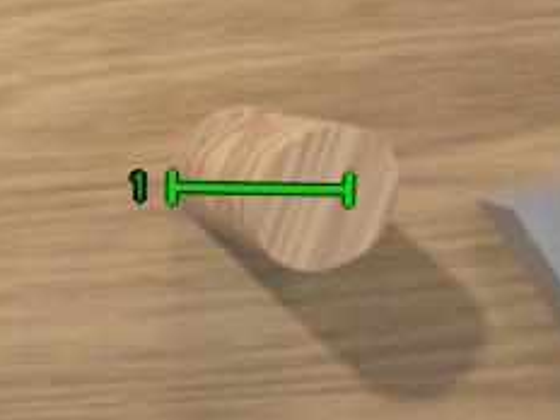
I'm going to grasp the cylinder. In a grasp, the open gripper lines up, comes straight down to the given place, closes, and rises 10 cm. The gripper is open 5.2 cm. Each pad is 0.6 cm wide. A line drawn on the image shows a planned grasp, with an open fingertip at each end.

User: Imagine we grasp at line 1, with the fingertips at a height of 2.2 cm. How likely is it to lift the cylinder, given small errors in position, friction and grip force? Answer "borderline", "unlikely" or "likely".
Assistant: likely
